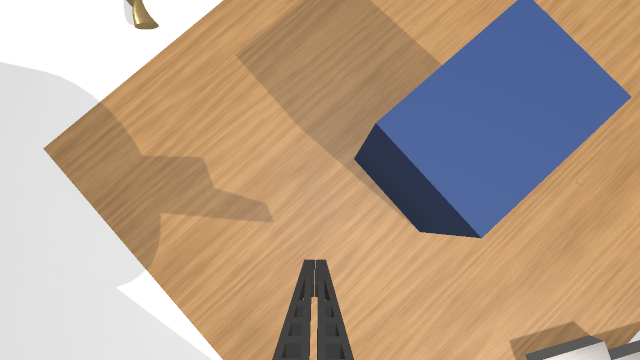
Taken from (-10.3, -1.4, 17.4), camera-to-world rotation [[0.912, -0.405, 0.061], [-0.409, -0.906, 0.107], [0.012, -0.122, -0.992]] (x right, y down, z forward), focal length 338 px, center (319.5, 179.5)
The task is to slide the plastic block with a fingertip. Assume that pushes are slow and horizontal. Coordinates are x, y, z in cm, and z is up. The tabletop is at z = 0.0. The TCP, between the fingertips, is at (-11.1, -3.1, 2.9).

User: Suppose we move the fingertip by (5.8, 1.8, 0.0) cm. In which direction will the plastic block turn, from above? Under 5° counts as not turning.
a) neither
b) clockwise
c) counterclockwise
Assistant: a

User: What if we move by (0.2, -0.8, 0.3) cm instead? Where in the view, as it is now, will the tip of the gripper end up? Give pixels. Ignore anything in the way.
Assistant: (328, 283)

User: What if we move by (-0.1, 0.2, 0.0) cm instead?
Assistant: (312, 263)
